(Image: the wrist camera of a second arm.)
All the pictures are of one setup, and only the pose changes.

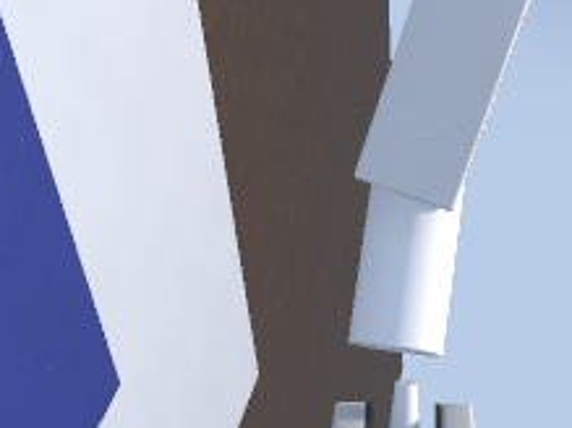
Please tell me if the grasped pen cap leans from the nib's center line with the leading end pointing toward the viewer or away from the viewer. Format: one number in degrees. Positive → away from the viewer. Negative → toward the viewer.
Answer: -18

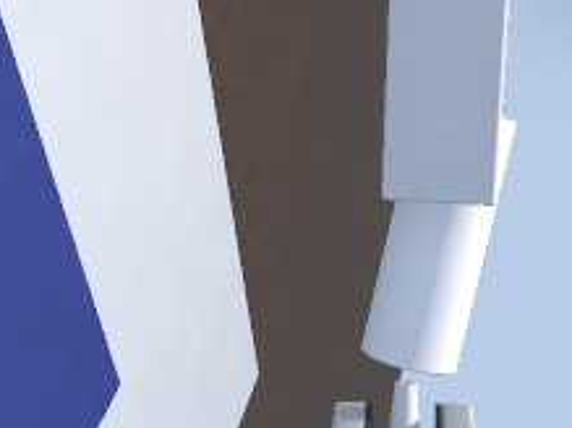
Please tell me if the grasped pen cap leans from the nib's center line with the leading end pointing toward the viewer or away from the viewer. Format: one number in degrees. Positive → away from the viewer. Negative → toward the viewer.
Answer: -3
